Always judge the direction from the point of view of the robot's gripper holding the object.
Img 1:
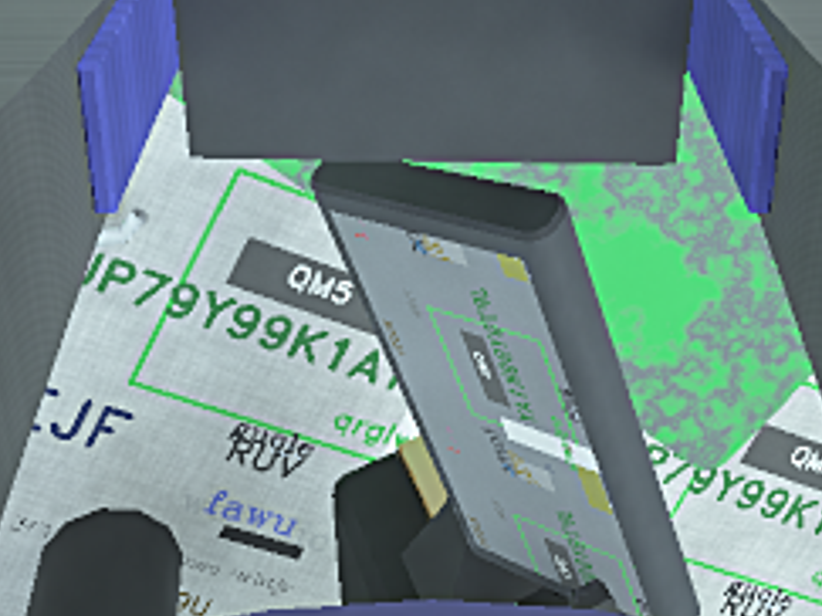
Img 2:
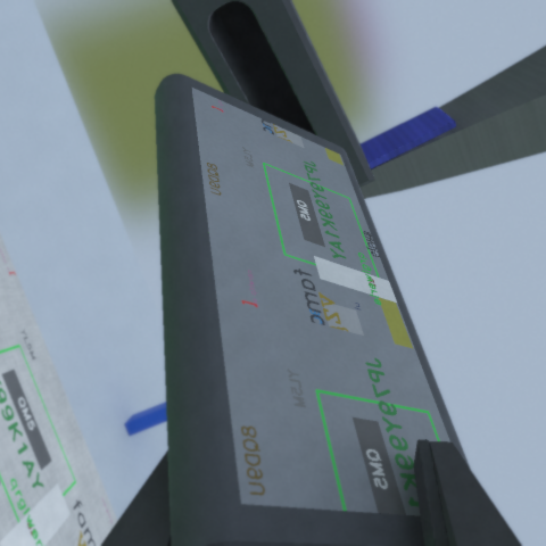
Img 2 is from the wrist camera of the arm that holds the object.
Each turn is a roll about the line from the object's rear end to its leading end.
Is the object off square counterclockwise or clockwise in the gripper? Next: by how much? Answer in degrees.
clockwise, 33°

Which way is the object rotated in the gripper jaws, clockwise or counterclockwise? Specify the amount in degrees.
clockwise, 33°
